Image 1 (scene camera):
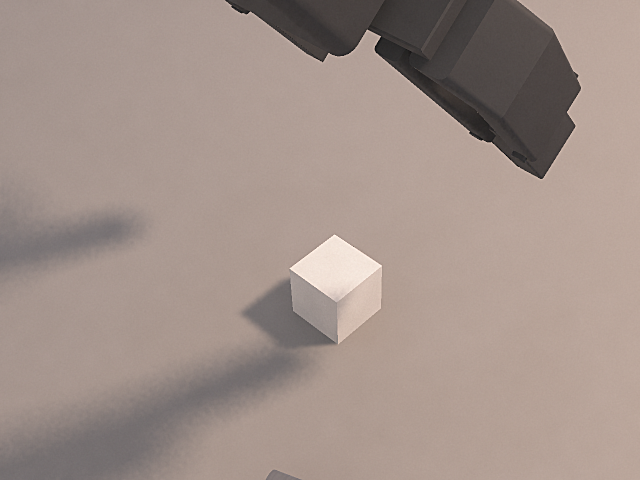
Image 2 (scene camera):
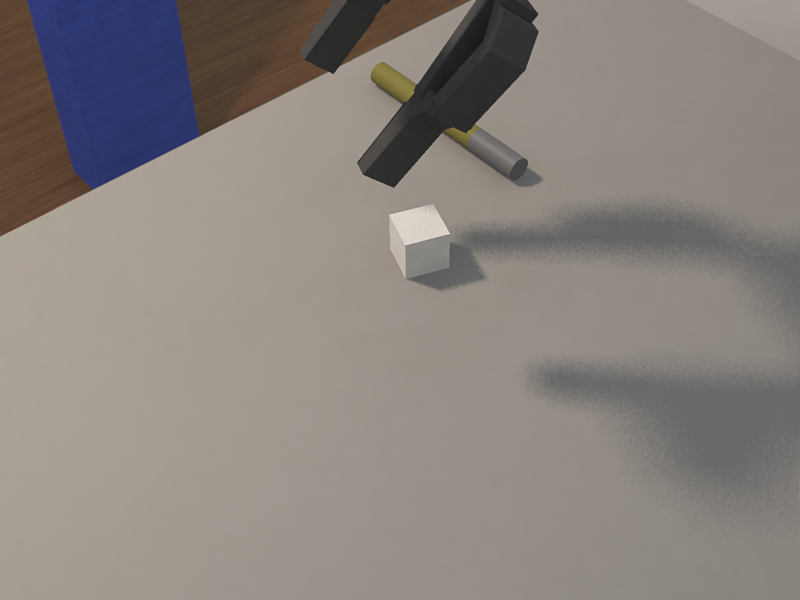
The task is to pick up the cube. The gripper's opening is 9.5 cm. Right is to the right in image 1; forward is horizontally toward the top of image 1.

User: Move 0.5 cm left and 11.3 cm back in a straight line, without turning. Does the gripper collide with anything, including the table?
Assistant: No.
